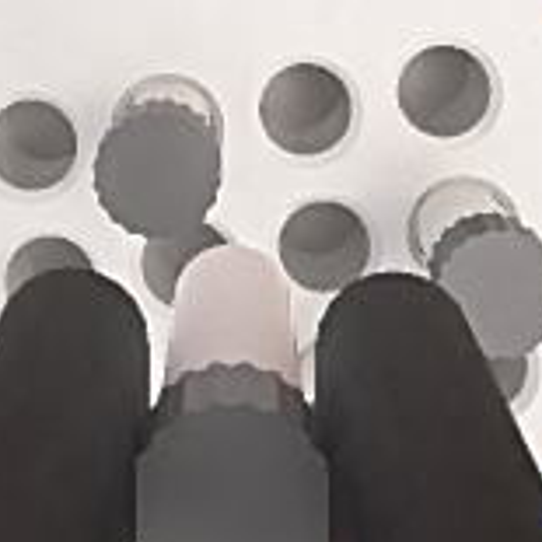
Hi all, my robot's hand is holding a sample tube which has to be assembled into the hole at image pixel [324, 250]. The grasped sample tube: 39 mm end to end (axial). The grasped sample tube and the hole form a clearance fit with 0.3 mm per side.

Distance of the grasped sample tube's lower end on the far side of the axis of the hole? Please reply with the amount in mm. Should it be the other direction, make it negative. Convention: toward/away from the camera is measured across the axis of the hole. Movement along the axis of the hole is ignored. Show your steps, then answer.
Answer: Tip at (232, 298), hole at (324, 250)
Gap along the axis ≈ 36.2 mm
Pushed straight in, it lands at (232, 195)
Its miss has a component of 64.7 px towards the camera
Scale that way ≈ 7.31 px/mm
Offset = 64.7 / 7.31 = 8.9 mm
Answer: -8.9
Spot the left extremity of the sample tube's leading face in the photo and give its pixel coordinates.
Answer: (180, 304)
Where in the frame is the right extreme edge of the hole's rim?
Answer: (371, 245)
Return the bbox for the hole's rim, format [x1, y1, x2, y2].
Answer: [278, 203, 371, 296]
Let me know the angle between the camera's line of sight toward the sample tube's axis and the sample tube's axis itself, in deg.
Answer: 21
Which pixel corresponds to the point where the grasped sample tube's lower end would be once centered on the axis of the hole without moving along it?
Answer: (351, 370)
